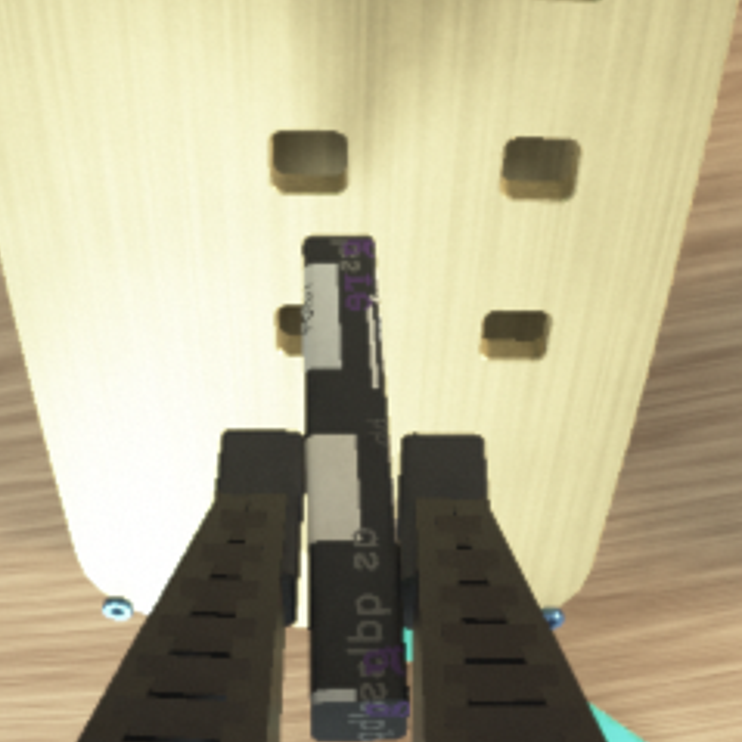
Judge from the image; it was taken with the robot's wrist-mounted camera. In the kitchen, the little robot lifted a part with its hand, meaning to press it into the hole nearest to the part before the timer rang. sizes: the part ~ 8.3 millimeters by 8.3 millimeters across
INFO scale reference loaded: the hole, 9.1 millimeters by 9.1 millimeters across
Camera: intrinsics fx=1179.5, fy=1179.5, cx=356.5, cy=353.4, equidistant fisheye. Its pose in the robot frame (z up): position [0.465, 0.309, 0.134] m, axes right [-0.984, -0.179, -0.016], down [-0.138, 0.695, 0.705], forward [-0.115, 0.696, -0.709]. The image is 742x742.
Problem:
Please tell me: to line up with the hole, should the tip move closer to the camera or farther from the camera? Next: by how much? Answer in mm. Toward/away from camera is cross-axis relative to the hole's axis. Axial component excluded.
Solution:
Closer, 5.9 mm
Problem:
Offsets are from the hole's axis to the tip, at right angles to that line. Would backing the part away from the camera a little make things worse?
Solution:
Yes
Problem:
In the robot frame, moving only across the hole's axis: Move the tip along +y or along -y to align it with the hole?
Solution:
-y
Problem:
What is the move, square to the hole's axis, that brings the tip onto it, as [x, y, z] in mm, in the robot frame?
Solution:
[4.8, -5.4, 0.0]
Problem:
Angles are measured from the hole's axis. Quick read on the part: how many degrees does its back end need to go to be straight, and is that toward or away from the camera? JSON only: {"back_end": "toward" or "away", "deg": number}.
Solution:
{"back_end": "toward", "deg": 2}
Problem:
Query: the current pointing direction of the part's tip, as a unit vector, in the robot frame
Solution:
[0.06, -0.03, -1.00]
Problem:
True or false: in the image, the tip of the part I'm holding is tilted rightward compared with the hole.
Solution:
False
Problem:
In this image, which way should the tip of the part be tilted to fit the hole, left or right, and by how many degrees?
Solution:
Right, 3 degrees
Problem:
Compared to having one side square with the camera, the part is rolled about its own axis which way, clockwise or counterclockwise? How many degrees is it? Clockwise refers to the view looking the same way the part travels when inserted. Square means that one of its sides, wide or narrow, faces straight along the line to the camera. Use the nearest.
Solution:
Clockwise, 2°
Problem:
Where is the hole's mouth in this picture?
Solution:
(308, 163)
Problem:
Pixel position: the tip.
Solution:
(338, 261)
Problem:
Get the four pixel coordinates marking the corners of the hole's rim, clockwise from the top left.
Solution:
(269, 130), (347, 132), (346, 194), (271, 193)
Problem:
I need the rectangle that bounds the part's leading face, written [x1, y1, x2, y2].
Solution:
[301, 233, 375, 288]
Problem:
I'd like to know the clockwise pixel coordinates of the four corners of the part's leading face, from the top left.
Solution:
(301, 234), (375, 233), (373, 286), (302, 288)
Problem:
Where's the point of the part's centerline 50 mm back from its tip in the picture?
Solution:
(356, 650)
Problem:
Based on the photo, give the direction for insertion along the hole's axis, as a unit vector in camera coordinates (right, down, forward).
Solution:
[0.02, -0.71, 0.71]
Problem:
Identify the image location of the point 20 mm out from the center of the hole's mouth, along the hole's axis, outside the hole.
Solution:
(299, 273)
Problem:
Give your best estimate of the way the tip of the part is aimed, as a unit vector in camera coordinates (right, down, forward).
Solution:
[-0.04, -0.73, 0.68]
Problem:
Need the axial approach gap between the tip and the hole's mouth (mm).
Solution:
10.7 mm
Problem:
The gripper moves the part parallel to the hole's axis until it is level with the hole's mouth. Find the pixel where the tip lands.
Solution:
(340, 204)
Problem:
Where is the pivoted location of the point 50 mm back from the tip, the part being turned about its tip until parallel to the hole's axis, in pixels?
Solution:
(323, 639)
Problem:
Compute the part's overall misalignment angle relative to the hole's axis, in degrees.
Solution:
4°
